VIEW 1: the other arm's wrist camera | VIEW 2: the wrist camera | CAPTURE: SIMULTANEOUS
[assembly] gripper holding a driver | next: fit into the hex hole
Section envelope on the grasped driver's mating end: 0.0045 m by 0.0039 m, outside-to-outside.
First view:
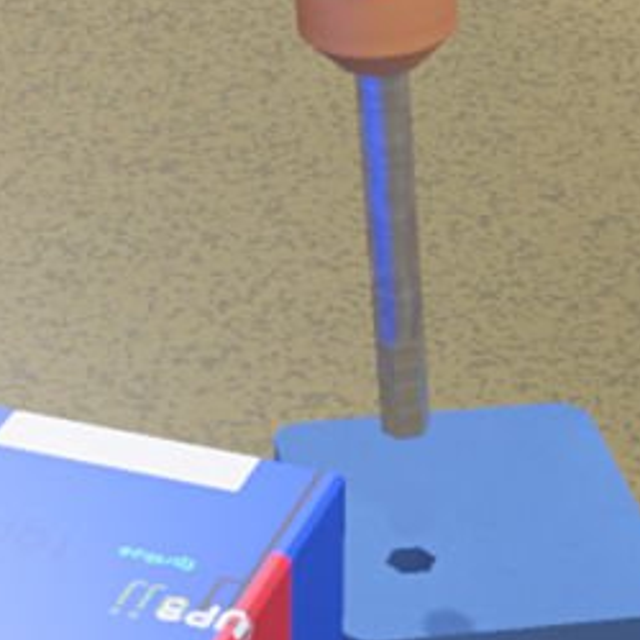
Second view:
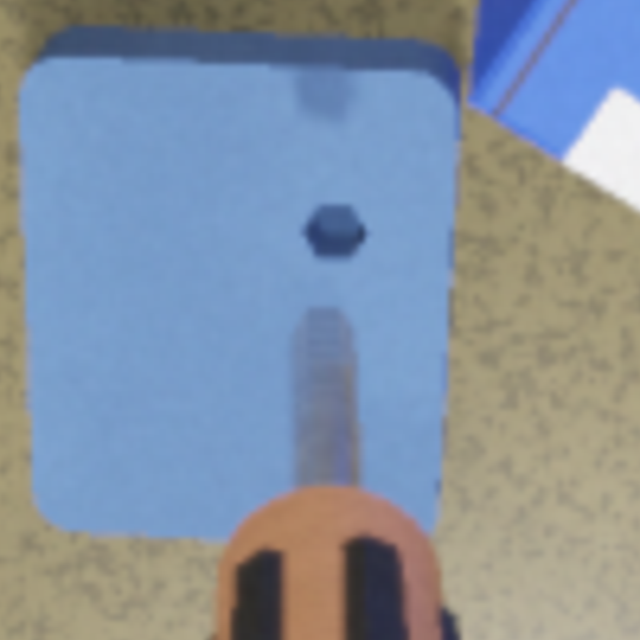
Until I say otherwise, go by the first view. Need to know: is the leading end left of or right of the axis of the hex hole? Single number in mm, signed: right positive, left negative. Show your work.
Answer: Leading end at (406, 429), hex hole at (411, 560)
Gap along the axis ≈ 12.2 mm
Pushed straight in, it lands at (402, 544)
Its miss has a component of 9.2 px left
Scale that way ≈ 10.9 px/mm
Offset = 9.2 / 10.9 = 0.8 mm
Answer: -0.8

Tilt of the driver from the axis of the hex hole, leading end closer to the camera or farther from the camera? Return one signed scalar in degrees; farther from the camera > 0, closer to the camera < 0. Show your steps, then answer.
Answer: If it were straight, the driver would be seen about 60° from end-on
It's seen about 59° from end-on
Its rear end leans 60 - 59 = 1° closer to the camera, so its leading end points farther from the camera
Answer: 1

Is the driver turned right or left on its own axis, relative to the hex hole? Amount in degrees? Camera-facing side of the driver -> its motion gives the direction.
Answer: right, 2°

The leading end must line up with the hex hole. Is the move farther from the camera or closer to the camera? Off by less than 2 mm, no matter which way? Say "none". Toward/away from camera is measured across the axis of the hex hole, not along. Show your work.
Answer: The first view: leading end at (406, 429), hex hole at (411, 560)
The second view: leading end at (323, 330), hex hole at (334, 232)
Let g be the gap along the axis, d the offset away from the first view's camera, and s the offset to the right in the first view
s ≈ -0.8 mm
In the first view it looks 11.6 mm out along the axis: 0.84 g + 0.54 d = 11.6
In the second view it looks 6.8 mm out along the axis: 0.36 g + 0.93 d - 0.05 s = 6.8
Solving: g = 12.2 mm, d = 2.6 mm
Answer: closer

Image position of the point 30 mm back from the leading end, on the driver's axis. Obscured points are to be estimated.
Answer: (384, 115)

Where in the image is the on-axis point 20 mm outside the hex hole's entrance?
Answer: (417, 366)

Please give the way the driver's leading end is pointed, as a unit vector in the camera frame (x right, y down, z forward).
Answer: [0.03, 0.77, 0.64]

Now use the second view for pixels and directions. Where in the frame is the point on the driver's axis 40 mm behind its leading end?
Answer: (329, 603)

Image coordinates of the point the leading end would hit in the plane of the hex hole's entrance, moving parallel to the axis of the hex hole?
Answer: (337, 266)

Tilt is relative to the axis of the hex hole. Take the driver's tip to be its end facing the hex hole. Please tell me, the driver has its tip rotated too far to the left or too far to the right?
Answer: Too far to the left.

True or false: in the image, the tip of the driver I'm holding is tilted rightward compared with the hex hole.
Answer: False
